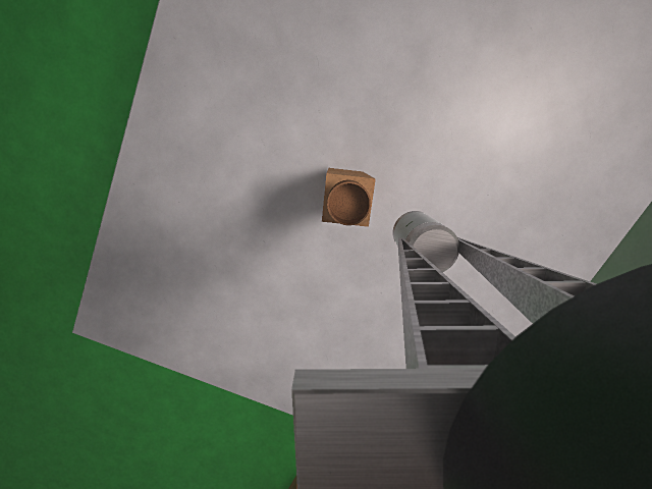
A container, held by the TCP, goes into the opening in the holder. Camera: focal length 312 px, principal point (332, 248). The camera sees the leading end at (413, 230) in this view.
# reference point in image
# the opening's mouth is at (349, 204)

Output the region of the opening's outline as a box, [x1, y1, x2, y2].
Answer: [328, 183, 369, 223]

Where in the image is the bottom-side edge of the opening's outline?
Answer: (348, 223)

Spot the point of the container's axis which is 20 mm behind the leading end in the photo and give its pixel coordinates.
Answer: (420, 238)

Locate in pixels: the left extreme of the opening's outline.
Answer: (328, 204)

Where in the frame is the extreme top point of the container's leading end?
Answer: (414, 213)

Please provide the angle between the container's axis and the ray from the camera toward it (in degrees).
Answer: 20

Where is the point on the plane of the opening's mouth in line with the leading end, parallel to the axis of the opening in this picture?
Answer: (401, 219)

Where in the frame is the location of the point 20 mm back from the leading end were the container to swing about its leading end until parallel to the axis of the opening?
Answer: (420, 238)

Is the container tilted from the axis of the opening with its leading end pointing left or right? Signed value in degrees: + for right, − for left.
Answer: 0

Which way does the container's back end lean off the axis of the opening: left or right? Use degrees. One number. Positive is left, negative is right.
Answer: 0

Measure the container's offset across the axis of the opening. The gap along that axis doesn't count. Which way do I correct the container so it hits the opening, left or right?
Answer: left

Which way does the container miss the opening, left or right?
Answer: right

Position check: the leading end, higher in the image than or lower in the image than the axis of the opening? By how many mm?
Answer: 13 mm lower

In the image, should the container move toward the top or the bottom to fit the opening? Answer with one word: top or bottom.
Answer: top
